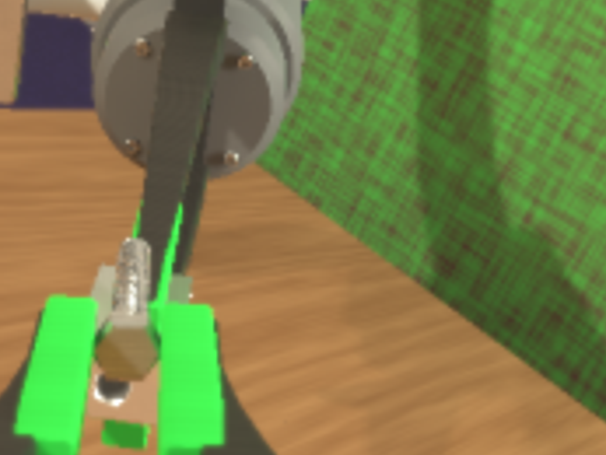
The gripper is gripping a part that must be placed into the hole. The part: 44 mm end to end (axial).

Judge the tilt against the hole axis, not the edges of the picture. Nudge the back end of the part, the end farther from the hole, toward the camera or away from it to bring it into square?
Away from it
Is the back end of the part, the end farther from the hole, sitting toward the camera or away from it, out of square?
Toward the camera
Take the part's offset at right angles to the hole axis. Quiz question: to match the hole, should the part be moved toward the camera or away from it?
Away from it
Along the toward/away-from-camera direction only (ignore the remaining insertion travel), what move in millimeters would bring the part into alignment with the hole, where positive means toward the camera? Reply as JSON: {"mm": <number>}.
{"mm": -32.4}
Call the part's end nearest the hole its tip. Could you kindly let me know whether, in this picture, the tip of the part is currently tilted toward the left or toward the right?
The tip is tilted toward the left.
